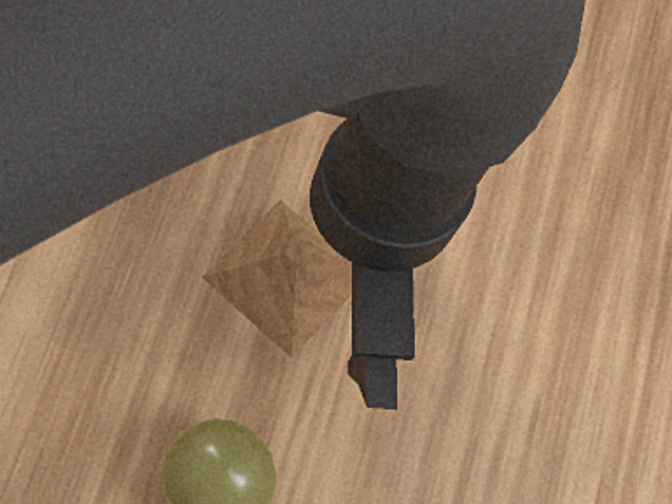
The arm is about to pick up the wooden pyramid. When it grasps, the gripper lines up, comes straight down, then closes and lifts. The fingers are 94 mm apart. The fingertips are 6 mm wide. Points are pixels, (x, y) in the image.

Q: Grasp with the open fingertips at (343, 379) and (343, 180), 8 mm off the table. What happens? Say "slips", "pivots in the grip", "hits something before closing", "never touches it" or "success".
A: slips
